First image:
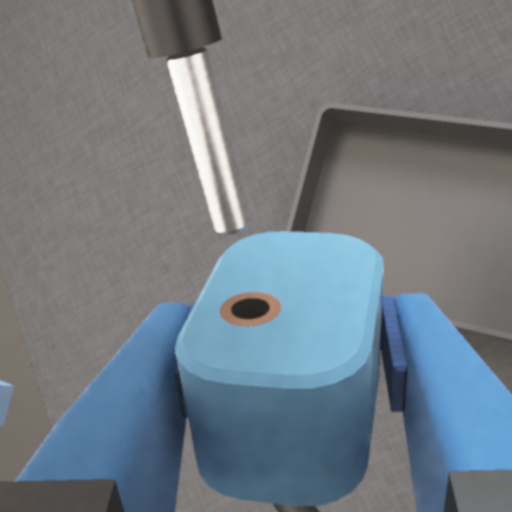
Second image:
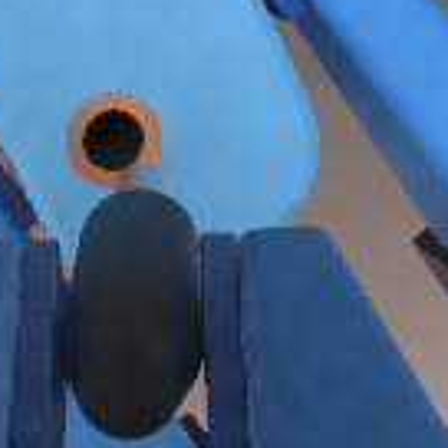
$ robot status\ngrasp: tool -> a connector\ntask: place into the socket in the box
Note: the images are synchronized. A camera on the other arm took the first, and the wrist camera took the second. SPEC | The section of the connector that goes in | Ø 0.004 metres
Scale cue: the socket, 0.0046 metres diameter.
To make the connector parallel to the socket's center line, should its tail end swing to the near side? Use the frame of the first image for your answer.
yes
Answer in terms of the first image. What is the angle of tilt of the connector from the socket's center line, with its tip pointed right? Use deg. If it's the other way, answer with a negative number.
8
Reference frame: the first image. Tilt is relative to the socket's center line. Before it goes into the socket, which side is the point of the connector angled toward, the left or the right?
It's angled toward the right.
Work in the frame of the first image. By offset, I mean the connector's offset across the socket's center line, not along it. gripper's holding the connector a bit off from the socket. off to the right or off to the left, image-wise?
to the left
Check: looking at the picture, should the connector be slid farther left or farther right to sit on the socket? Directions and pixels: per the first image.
Farther right
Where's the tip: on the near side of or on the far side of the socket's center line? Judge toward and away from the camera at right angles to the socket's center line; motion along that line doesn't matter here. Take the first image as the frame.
near side
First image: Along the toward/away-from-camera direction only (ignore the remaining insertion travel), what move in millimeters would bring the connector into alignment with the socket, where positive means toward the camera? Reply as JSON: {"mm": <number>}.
{"mm": -1.3}
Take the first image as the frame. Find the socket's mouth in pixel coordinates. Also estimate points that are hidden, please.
(250, 308)
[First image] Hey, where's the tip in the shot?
(233, 229)
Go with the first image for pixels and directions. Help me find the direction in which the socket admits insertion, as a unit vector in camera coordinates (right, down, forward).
[0.06, 0.80, 0.60]
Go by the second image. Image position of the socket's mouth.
(113, 140)
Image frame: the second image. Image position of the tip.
(143, 188)
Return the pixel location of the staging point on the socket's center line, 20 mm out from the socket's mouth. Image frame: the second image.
(166, 189)
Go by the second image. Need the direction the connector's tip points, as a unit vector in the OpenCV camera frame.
[0.05, -0.29, 0.96]
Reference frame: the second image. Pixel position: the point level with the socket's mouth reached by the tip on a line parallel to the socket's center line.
(116, 161)
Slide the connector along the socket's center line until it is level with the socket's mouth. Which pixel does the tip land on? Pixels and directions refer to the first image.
(242, 315)
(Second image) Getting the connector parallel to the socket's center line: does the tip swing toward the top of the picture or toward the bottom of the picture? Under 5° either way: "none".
none
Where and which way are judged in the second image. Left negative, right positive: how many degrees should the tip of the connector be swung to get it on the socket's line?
-11°
